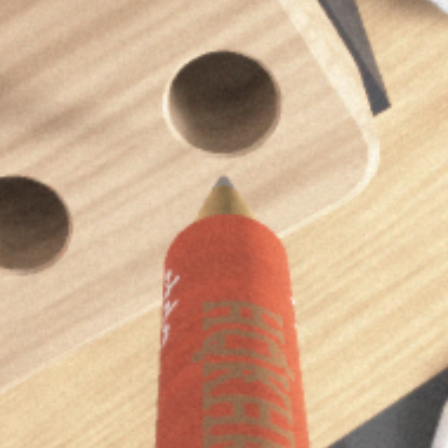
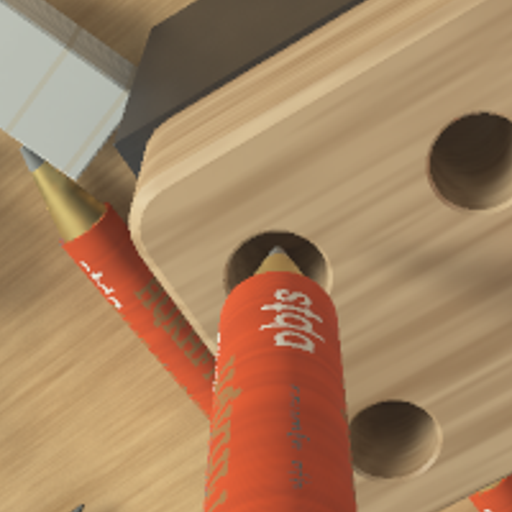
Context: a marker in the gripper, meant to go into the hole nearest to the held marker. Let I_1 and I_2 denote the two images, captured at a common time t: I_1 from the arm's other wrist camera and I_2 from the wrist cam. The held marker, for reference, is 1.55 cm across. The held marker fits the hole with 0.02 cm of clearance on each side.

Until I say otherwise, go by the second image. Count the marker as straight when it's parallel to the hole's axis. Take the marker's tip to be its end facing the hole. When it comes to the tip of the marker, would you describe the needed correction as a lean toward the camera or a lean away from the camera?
Toward
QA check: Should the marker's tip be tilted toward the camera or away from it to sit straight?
The tip should be tilted 2° toward the camera.
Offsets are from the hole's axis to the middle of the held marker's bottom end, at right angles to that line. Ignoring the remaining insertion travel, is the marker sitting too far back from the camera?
No.
